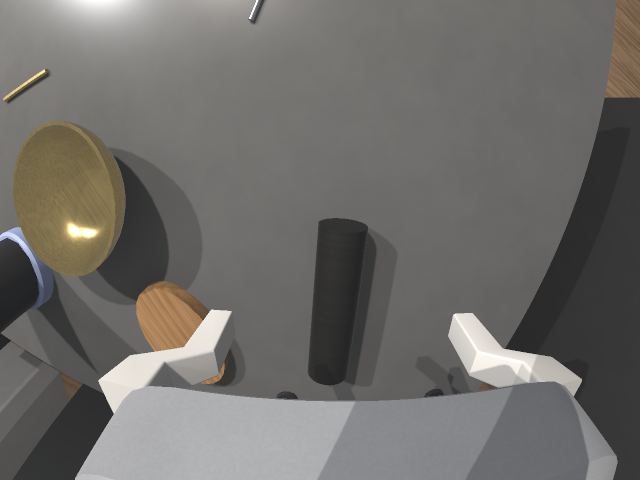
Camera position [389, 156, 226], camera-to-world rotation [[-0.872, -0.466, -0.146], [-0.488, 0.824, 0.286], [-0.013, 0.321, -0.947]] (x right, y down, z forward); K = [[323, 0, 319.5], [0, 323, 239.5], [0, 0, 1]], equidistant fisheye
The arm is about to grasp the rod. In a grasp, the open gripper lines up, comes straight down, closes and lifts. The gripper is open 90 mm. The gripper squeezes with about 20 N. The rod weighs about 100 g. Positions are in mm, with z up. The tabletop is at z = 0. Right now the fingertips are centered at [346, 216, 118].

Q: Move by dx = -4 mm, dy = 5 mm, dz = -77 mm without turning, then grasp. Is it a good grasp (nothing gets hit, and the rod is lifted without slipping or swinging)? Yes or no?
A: No

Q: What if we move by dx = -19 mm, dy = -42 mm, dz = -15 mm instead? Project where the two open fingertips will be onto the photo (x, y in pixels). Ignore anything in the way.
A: [326, 248] and [519, 252]

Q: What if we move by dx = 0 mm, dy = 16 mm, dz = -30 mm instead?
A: [237, 312] and [412, 316]

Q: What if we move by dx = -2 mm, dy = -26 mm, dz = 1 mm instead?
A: [264, 276] and [491, 278]

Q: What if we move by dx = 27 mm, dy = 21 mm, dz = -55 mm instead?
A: [203, 275] and [359, 280]

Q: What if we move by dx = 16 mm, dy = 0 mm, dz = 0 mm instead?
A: [200, 305] and [422, 311]

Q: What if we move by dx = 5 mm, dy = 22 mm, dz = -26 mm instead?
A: [221, 321] and [399, 326]

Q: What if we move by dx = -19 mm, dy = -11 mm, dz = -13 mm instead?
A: [290, 309] and [483, 307]

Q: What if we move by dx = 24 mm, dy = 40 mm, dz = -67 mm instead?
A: [203, 293] and [343, 299]
